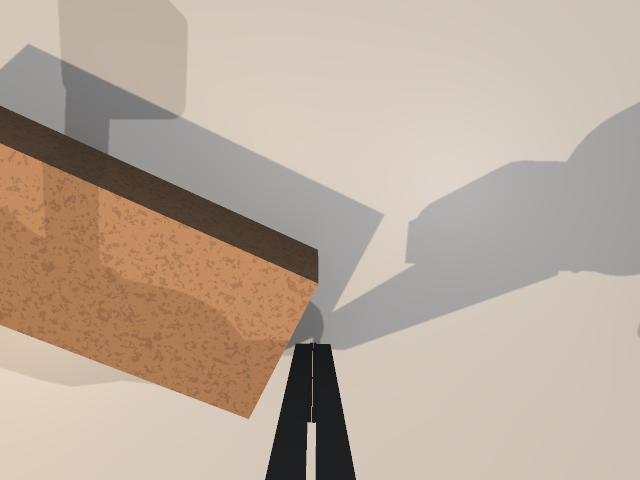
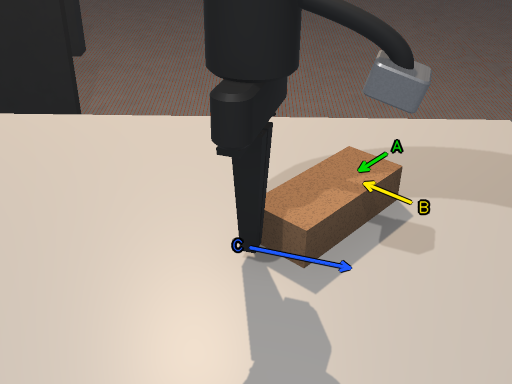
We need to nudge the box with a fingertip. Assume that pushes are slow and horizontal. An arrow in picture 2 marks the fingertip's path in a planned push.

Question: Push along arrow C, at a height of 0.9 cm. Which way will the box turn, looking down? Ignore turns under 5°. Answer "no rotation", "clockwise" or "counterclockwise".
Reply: counterclockwise
